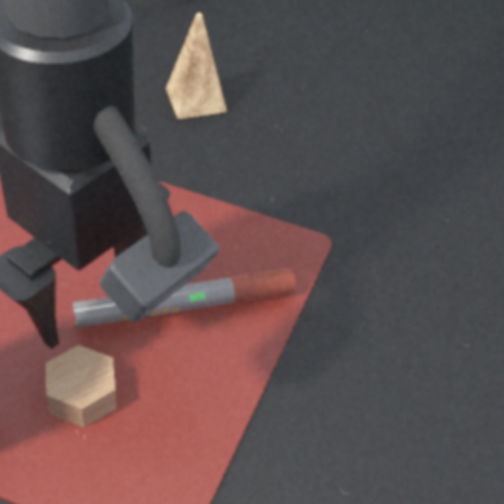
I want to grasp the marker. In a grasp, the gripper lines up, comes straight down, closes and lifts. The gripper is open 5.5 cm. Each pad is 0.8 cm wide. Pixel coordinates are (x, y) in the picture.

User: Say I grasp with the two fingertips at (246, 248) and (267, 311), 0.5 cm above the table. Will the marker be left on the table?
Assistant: No
